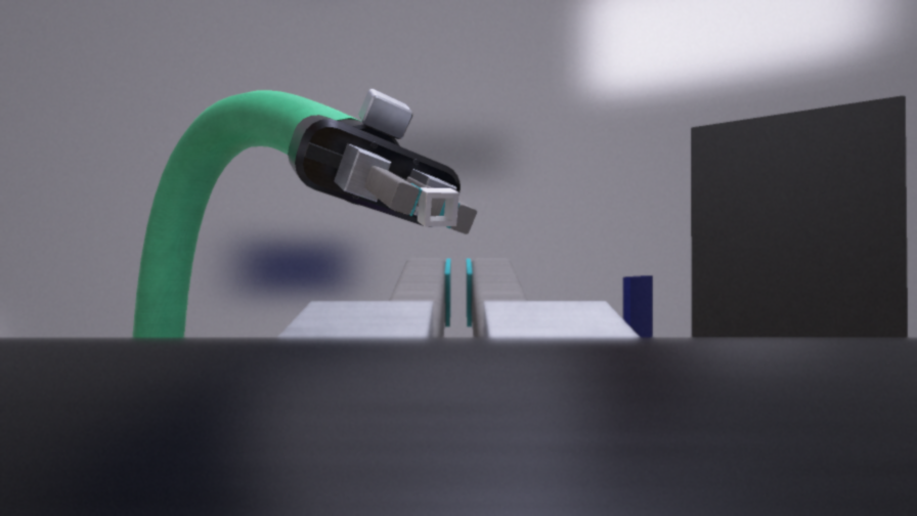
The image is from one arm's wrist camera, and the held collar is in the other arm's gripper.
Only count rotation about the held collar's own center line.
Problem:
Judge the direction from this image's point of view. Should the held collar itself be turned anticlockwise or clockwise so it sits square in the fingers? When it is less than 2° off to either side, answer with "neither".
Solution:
Clockwise
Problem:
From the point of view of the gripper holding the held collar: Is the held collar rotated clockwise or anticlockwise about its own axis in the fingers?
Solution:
Clockwise
